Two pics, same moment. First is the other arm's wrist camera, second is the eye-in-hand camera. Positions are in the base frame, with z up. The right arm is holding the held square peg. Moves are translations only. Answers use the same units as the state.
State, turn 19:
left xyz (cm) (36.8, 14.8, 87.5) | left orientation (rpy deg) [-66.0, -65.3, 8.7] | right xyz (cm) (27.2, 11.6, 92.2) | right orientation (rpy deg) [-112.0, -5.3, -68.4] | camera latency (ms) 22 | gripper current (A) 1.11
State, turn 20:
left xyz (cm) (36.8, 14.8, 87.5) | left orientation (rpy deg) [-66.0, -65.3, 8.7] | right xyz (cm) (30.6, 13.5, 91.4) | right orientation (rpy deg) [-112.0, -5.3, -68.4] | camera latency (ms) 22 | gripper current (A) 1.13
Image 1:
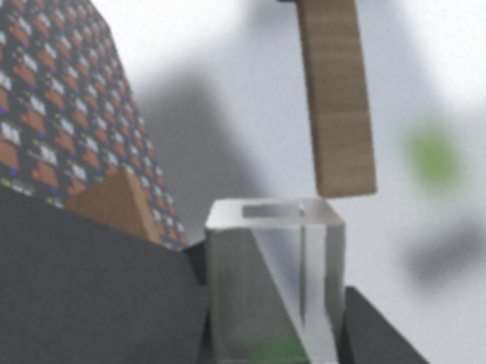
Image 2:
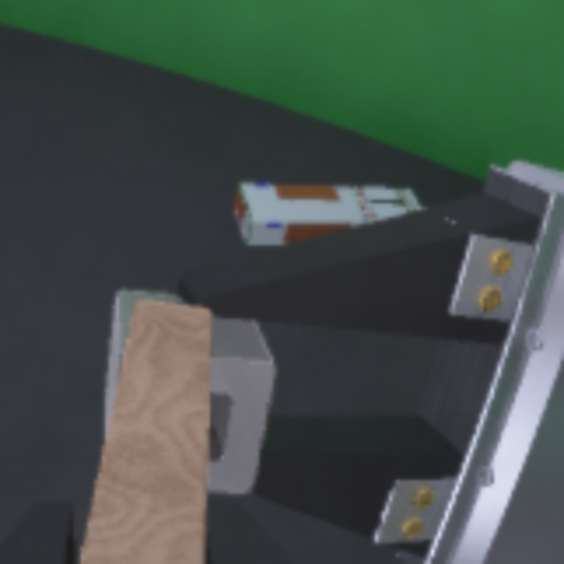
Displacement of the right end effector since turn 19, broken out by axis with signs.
(3.4, 1.9, -0.8)
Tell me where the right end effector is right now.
(30.6, 13.5, 91.4)
